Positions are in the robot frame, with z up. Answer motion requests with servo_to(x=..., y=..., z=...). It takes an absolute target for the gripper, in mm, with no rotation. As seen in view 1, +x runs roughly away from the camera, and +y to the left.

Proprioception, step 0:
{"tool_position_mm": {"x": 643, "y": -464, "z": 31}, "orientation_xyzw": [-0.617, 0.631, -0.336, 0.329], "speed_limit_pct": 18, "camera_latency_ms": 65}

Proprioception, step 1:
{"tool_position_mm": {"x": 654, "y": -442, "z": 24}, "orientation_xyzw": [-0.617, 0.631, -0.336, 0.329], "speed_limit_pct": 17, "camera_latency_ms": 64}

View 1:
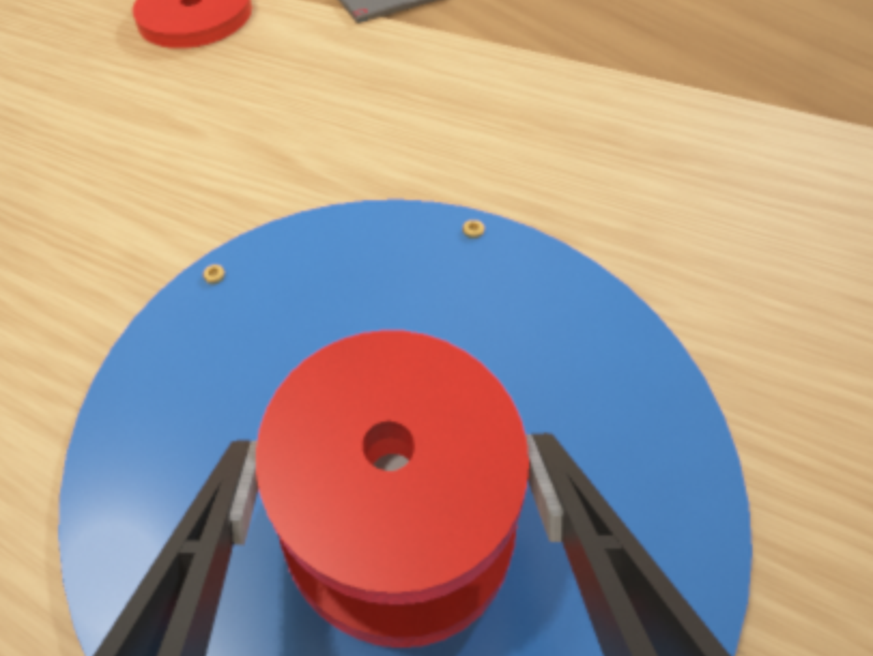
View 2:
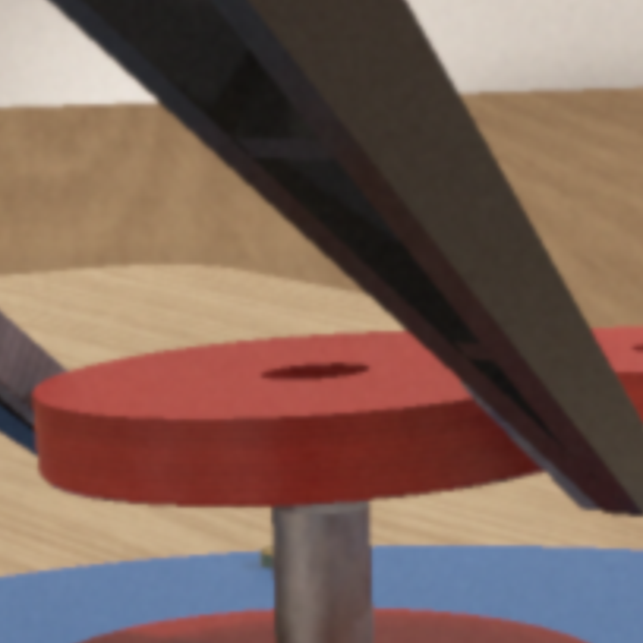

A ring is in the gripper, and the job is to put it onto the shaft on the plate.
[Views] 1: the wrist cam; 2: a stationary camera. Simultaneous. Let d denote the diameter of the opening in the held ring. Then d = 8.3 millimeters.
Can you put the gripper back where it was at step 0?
servo_to(x=643, y=-464, z=31)

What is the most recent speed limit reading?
17%

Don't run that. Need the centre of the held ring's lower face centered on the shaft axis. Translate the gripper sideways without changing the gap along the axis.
servo_to(x=653, y=-442, z=24)
